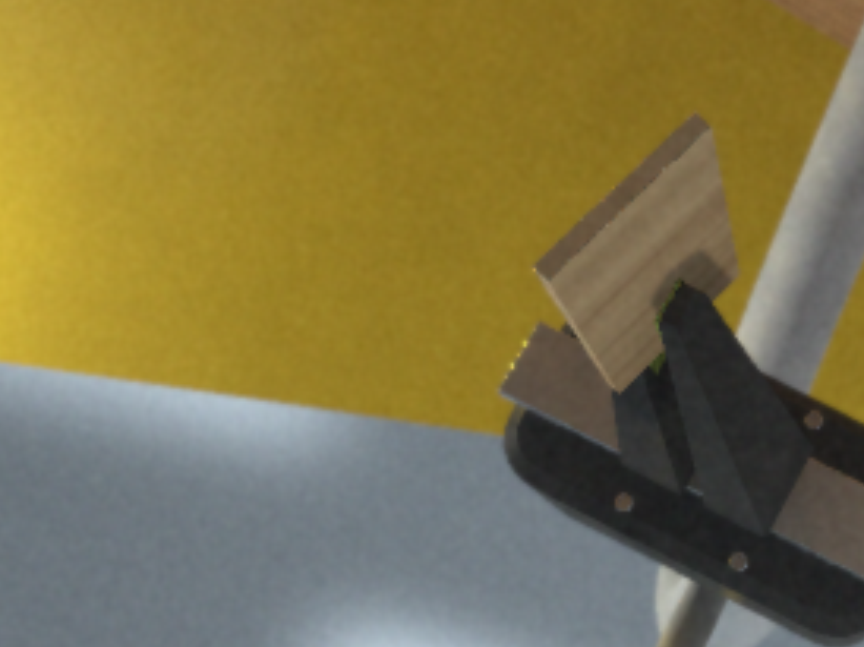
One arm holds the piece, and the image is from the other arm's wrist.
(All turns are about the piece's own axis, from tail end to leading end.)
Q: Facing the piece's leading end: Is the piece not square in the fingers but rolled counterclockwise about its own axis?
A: no

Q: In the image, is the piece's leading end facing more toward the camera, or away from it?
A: toward
